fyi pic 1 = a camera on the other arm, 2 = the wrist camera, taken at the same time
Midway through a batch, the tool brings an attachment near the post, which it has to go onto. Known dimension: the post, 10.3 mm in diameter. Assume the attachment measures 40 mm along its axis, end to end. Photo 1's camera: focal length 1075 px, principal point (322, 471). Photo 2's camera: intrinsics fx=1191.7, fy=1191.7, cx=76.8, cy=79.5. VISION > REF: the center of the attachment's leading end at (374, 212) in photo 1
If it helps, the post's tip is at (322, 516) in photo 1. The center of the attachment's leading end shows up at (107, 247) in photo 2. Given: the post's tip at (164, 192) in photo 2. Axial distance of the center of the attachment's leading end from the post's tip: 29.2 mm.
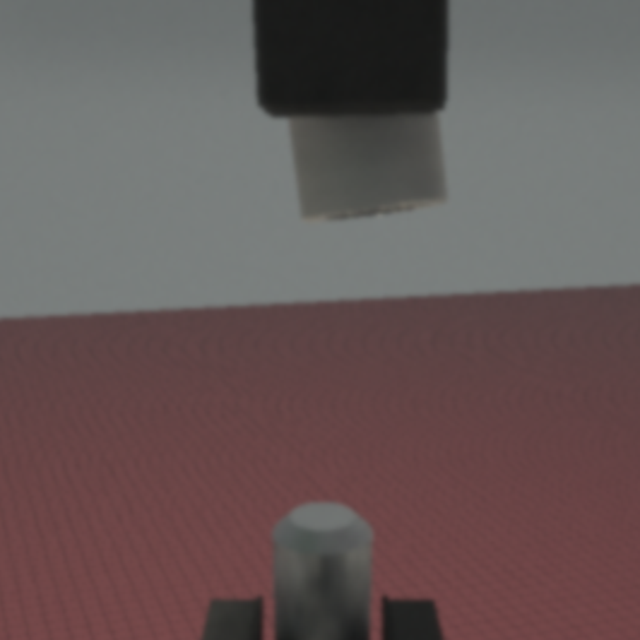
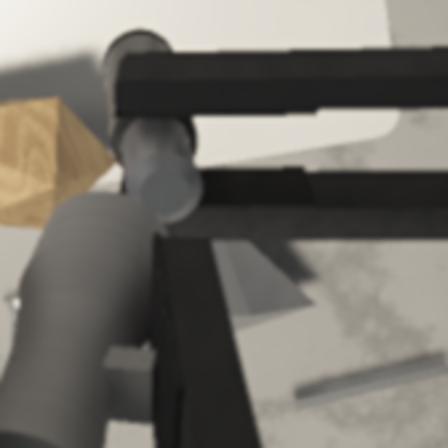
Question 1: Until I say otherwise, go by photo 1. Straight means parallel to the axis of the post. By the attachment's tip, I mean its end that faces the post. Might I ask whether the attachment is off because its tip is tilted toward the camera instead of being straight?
Yes
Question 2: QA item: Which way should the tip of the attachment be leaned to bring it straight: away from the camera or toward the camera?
The tip should be leaned 12° away from the camera.
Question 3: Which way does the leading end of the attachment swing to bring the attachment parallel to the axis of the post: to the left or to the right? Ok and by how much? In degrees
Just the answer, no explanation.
left, 8°
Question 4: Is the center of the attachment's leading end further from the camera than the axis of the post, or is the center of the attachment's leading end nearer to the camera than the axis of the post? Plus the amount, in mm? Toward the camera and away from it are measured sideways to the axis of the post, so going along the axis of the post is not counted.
further, 8.5 mm
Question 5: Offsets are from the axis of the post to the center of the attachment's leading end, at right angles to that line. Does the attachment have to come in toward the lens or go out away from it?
in
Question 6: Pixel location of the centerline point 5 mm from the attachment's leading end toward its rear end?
(368, 160)
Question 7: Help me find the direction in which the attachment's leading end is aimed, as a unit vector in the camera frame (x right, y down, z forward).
[0.13, 0.97, 0.19]
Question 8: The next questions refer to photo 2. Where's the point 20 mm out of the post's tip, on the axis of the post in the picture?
(176, 253)
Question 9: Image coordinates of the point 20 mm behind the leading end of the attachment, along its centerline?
(69, 355)
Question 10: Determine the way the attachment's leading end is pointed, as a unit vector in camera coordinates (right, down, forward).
[0.20, -0.40, 0.89]
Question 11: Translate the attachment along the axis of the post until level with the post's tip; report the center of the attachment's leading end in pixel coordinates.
(101, 159)
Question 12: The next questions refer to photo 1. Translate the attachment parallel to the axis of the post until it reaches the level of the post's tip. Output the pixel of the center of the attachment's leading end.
(369, 483)
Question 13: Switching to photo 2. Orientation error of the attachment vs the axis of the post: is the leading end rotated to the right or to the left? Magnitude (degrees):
right, 13°
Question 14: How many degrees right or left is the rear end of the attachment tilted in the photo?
13° left.
